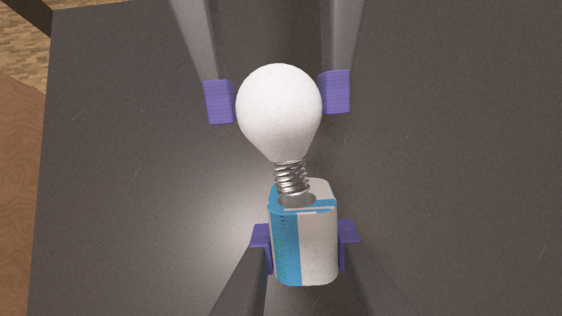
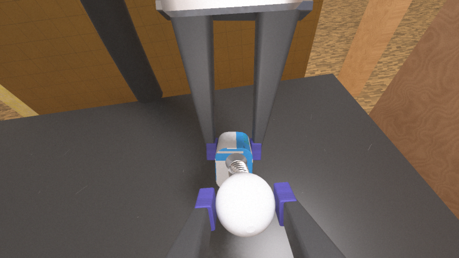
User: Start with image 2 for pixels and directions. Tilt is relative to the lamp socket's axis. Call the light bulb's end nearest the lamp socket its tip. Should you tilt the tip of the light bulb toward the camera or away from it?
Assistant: away
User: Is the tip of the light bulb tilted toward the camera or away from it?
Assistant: toward
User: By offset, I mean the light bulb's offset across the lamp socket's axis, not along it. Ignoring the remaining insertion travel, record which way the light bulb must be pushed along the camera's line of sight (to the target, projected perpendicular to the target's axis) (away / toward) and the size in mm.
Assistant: Toward, 3 mm
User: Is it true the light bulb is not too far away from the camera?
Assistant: No
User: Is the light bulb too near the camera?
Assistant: No
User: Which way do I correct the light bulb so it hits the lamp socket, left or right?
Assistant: left
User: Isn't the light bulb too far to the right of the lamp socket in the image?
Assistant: Yes
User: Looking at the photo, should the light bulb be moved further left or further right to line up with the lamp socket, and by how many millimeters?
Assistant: Further left, 1 mm
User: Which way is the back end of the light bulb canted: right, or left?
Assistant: It's canted right.
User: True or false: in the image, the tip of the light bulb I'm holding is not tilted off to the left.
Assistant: False
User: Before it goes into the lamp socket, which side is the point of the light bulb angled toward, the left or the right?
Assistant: It's angled toward the left.
